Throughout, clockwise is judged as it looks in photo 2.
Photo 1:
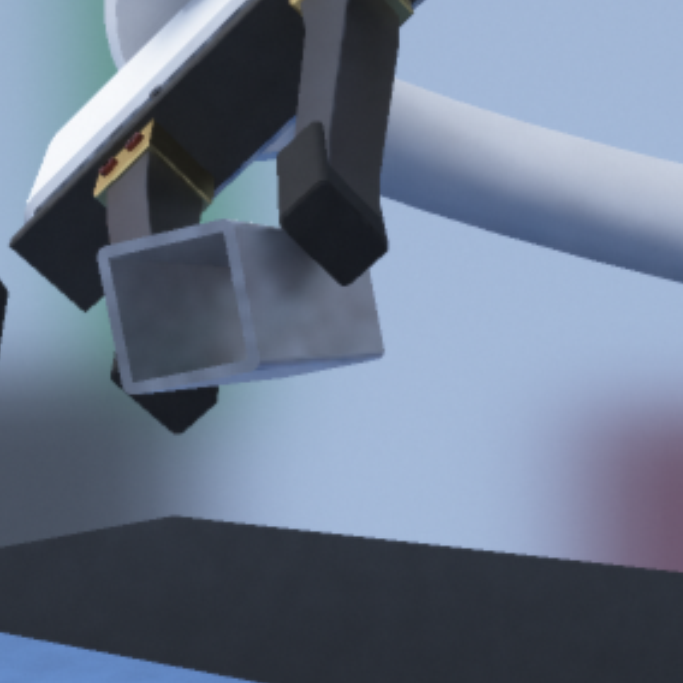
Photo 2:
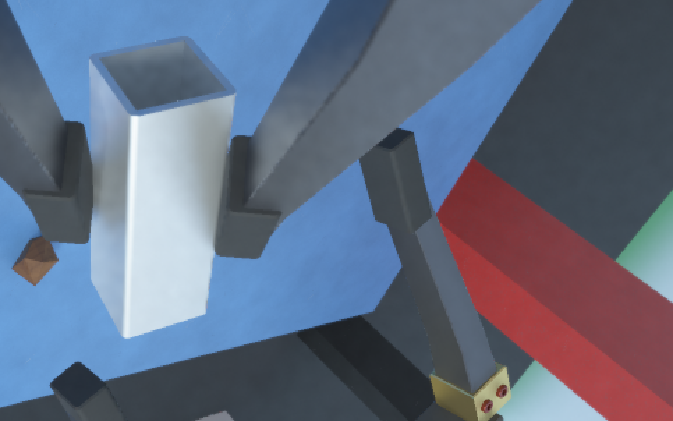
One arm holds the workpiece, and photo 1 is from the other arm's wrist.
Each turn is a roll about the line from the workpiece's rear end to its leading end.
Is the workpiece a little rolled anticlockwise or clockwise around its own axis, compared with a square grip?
Anticlockwise
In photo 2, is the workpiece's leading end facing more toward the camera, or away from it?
Away
